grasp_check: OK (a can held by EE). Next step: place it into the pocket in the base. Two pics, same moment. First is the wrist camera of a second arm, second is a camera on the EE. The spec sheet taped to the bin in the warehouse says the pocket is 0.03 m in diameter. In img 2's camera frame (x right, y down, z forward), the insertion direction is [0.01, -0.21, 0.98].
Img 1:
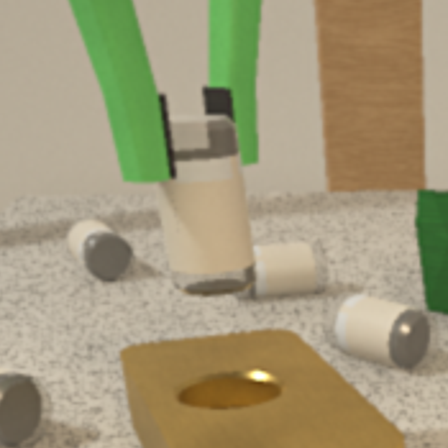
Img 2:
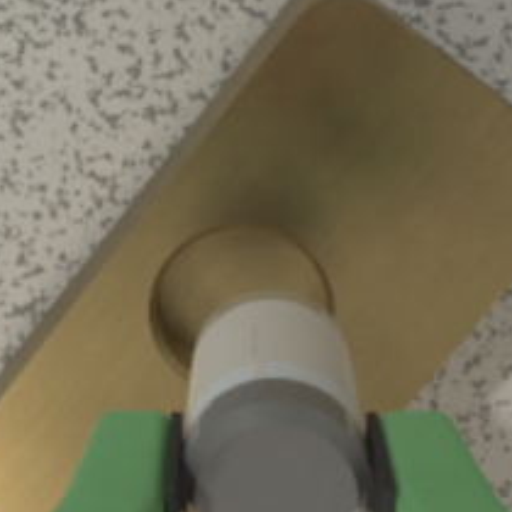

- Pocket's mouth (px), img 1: x=229, y=389
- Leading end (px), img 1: x=216, y=287
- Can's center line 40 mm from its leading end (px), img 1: x=192, y=136
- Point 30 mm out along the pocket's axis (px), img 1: x=217, y=287
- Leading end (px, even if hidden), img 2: x=270, y=358
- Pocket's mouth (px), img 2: x=241, y=312
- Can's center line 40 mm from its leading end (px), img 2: x=275, y=483
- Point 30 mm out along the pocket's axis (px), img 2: x=243, y=386
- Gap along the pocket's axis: 28.5 mm
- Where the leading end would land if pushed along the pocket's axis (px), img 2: x=265, y=291
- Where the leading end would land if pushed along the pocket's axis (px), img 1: x=228, y=383

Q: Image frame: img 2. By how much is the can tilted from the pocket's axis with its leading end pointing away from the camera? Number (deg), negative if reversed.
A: 2

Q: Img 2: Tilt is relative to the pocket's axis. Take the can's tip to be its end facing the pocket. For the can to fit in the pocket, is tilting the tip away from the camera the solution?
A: No

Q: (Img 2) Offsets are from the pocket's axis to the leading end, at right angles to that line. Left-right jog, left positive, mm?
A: 4.4 mm

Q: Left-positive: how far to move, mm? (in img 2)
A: 4.4 mm

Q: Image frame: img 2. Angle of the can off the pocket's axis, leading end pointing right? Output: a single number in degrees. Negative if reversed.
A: 1

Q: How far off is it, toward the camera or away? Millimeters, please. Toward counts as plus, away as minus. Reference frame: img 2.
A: +3.7 mm

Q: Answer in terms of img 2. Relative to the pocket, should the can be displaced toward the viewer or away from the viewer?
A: Away from the viewer

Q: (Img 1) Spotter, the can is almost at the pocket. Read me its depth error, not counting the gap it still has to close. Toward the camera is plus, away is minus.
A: -5.7 mm

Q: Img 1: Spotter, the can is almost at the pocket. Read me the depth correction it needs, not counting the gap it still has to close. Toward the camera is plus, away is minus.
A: +5.7 mm
